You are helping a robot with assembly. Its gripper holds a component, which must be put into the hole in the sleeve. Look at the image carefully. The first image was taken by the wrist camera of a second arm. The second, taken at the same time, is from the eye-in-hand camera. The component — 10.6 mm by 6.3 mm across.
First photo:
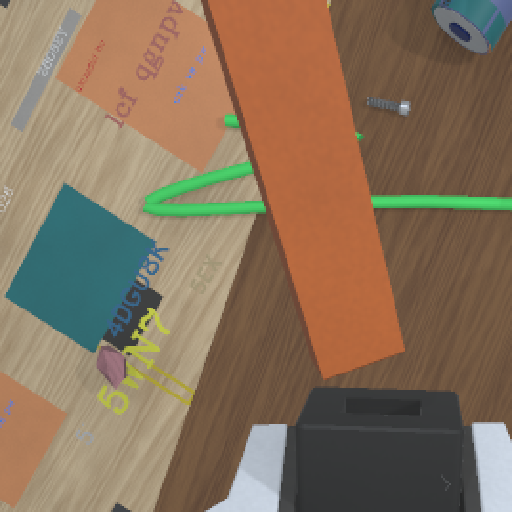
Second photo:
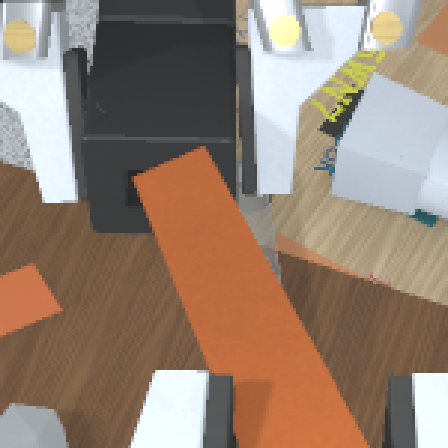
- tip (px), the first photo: (357,357)
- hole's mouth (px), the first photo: (382,406)
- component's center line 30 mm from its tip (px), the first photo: (288,99)
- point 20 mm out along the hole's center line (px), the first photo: (385,260)
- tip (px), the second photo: (177,180)
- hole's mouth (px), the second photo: (161,189)
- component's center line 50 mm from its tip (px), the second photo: (270,378)
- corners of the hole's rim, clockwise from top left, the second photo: (122,170), (198,171), (199,207), (126,206)
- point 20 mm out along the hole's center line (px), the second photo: (156,282)
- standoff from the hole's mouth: 9.2 mm
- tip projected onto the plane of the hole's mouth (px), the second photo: (179,139)
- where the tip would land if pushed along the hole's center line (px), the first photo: (357,427)

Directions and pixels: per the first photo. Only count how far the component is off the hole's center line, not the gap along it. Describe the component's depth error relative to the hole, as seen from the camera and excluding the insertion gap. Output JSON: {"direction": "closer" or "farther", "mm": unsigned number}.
{"direction": "closer", "mm": 8.8}

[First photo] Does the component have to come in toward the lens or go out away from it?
out

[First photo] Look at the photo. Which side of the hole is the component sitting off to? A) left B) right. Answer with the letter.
A

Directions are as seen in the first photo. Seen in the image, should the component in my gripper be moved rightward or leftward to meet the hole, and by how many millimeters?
Rightward, 3.3 mm

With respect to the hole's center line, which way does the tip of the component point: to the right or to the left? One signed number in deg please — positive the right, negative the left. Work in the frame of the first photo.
+13.6

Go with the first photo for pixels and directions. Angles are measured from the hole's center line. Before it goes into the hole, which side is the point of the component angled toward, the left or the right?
It's angled toward the right.

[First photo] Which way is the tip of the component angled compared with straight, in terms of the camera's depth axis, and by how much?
Away from the camera, 13.7°

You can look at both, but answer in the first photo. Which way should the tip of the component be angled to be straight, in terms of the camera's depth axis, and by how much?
Toward the camera, 13.7°

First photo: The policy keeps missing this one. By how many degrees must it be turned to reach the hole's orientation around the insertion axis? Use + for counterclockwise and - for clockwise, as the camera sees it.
-19.2°

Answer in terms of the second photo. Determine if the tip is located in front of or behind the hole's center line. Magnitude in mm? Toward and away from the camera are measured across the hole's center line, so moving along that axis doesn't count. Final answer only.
in front, 9.1 mm

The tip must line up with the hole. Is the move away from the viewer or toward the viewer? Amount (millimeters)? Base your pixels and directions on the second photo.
away, 9.1 mm
